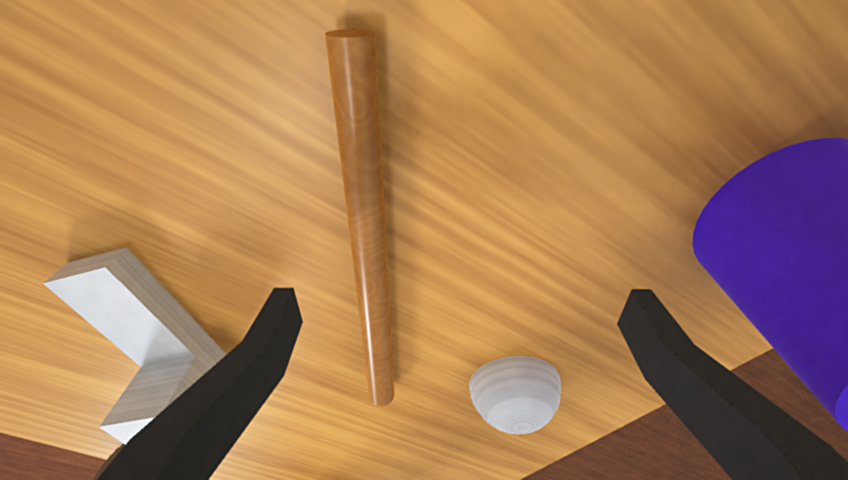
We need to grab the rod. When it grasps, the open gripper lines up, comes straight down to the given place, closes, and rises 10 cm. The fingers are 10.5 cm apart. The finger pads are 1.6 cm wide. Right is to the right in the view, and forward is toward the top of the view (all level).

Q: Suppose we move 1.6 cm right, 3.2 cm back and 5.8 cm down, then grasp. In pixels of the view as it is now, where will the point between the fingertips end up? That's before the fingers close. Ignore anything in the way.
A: [482, 267]

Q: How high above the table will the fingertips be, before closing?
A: 0.4 cm

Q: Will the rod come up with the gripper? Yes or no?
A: No
